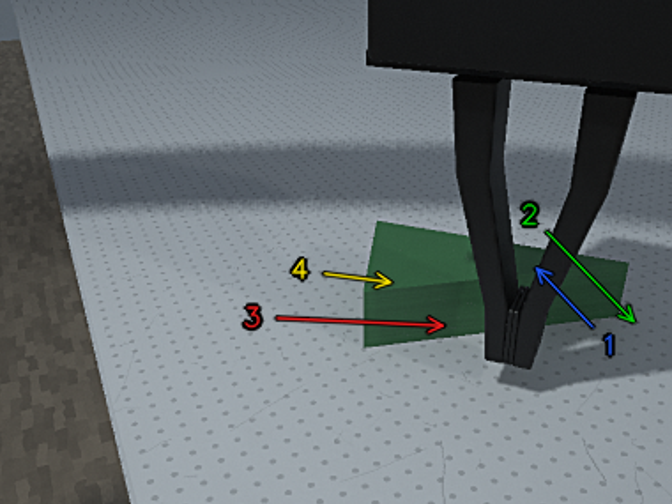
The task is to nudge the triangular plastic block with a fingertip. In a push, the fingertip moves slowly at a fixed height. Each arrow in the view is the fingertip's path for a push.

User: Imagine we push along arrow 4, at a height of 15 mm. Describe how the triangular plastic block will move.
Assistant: It slides along with almost no turn.
